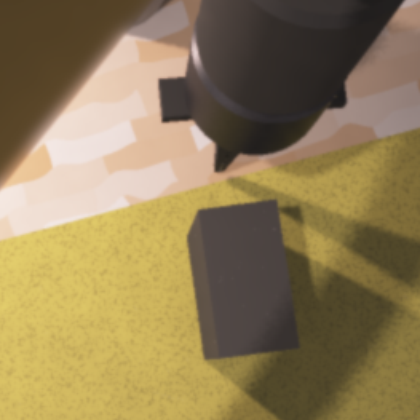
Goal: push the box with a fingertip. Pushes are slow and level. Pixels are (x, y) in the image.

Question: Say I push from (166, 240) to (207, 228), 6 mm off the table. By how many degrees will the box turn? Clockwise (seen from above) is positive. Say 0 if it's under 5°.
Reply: 24
